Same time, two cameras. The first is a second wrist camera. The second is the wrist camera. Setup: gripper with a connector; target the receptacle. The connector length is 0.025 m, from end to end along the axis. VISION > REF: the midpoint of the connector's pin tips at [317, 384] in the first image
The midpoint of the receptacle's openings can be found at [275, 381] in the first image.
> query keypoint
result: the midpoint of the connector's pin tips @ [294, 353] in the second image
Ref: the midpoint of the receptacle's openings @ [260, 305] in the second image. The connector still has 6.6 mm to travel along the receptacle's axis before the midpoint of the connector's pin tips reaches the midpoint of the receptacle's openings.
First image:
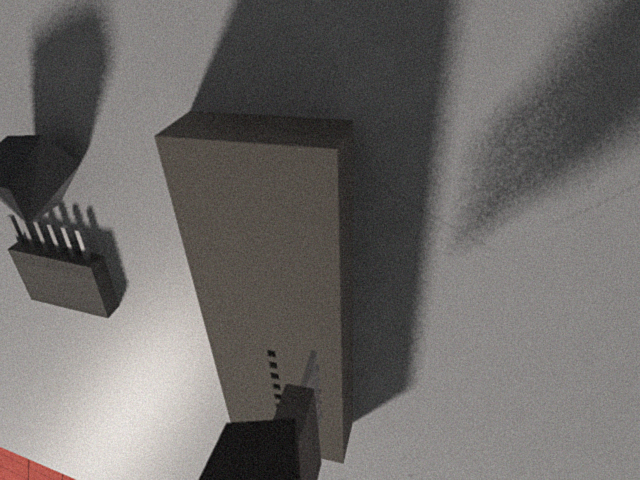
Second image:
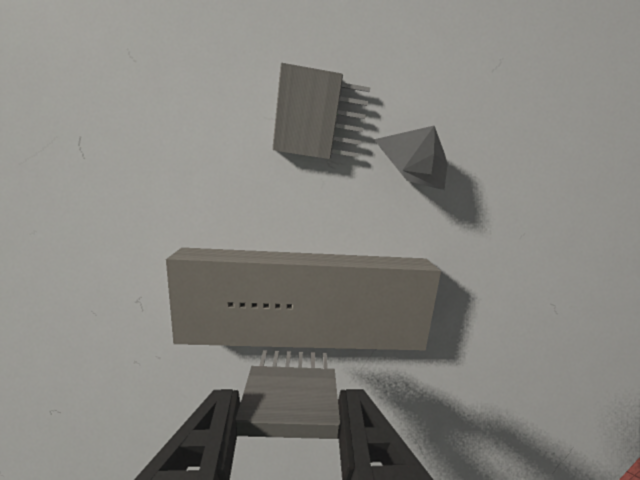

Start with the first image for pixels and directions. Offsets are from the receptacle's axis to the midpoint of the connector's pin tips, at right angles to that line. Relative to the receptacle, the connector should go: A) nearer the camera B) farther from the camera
B

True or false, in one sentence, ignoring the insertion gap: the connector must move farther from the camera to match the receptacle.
True, it must move farther from the camera.

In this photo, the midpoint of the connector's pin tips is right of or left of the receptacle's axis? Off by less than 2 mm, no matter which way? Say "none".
Right

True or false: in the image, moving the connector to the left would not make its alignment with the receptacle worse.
True

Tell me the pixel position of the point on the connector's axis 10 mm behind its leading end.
[302, 436]

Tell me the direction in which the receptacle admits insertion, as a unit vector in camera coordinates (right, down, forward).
[0.26, -0.57, 0.78]

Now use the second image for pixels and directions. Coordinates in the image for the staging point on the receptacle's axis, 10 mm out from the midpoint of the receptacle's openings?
[255, 324]

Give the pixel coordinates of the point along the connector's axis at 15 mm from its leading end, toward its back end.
[291, 394]

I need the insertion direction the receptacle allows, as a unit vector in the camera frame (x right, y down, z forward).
[-0.05, -0.28, 0.96]

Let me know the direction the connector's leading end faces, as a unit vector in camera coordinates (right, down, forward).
[-0.02, -0.29, 0.96]

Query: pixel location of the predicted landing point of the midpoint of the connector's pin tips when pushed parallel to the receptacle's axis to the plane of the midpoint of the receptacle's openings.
[295, 339]

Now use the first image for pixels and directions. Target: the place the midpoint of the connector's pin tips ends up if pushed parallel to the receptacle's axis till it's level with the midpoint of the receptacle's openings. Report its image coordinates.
[326, 356]
